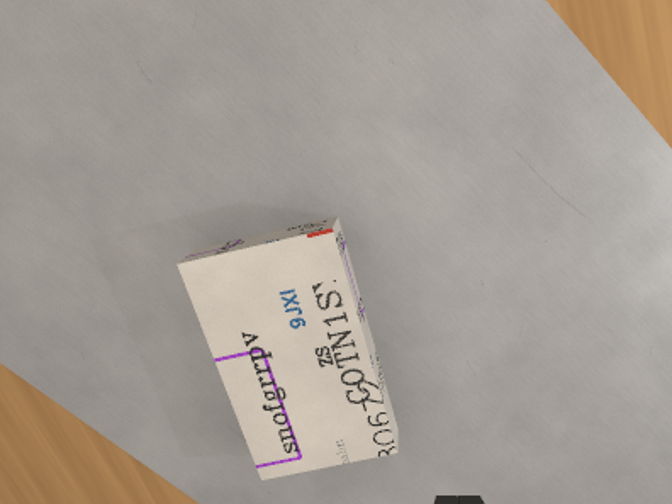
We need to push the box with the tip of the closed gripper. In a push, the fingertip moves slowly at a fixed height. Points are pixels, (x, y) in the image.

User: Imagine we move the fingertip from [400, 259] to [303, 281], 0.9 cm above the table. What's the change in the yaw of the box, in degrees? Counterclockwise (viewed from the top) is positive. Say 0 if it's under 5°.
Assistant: 20
